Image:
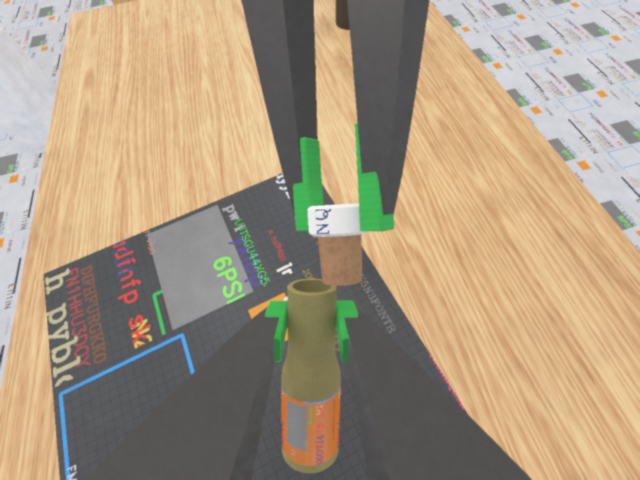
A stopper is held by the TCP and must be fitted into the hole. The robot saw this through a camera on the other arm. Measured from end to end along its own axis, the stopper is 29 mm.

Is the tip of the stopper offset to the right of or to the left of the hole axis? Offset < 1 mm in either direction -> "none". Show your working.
Leading end at (342, 280), hole at (312, 285)
Gap along the axis ≈ 6.5 mm
Pushed straight in, it lands at (341, 296)
Its miss has a component of 29.8 px right
Scale that way ≈ 2.45 px/mm
Offset = 29.8 / 2.45 = 12.2 mm
Final answer: right
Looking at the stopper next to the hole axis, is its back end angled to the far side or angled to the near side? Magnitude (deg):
4° to the far side
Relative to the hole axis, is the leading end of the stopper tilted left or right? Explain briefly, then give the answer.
Leading end at (342, 280)
20 mm back along its center line: (339, 228)
If it were straight, that would be at (343, 229)
The difference has a component of 4.4 px left
At about 2.66 px/mm, that's 4.4 / 2.66 = 1.7 mm
Its back end leans asin(1.7 / 20) = 5° that way, so its leading end points right
Final answer: right
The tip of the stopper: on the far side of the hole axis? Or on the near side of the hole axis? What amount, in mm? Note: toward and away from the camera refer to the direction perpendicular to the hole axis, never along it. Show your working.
Leading end at (342, 280), hole at (312, 285)
Gap along the axis ≈ 6.5 mm
Pushed straight in, it lands at (341, 296)
Its miss has a component of 10.0 px to the near side
Scale that way ≈ 0.84 px/mm
Offset = 10.0 / 0.84 = 11.9 mm
Final answer: 11.9 mm to the near side
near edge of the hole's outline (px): (311, 292)
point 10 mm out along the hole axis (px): (312, 263)
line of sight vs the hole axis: 71°
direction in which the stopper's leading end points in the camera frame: [0.07, 0.99, 0.10]
